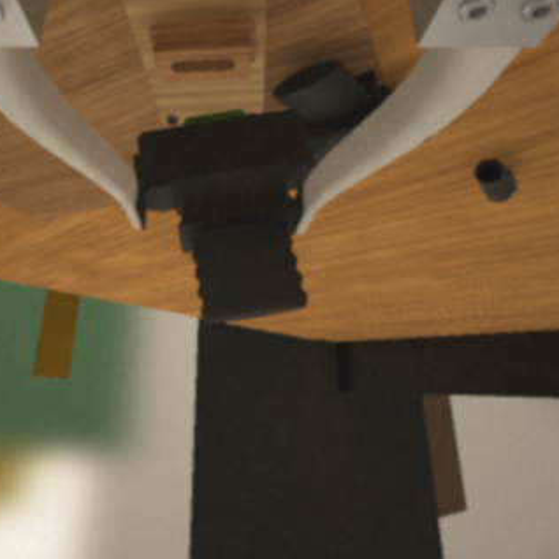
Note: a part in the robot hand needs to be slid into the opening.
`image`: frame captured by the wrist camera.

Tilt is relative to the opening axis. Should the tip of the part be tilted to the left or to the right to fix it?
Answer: The tip should be tilted to the right.
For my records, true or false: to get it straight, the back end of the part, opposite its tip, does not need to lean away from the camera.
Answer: False
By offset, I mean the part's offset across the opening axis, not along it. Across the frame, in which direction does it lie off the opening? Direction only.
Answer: right
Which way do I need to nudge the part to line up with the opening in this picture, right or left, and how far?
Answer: Left, 4.9 mm
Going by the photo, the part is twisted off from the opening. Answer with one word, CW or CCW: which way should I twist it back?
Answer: CCW
